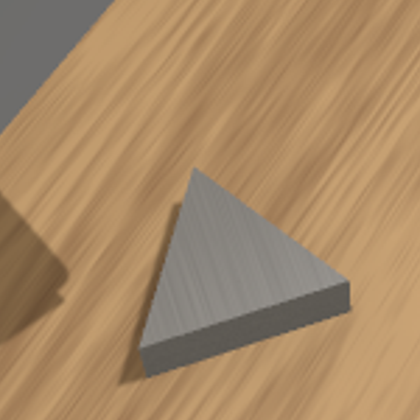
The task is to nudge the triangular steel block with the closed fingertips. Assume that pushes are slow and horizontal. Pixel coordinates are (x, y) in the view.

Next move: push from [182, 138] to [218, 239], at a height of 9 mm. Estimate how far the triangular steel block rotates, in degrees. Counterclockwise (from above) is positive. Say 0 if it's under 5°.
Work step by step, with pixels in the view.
In the view, it goes mostly down.
The center of mass is at [230, 278].
The push's line passes through the center of mass.
Pushing down, through the center of mass, slides it with almost no turn.
Answer: 0
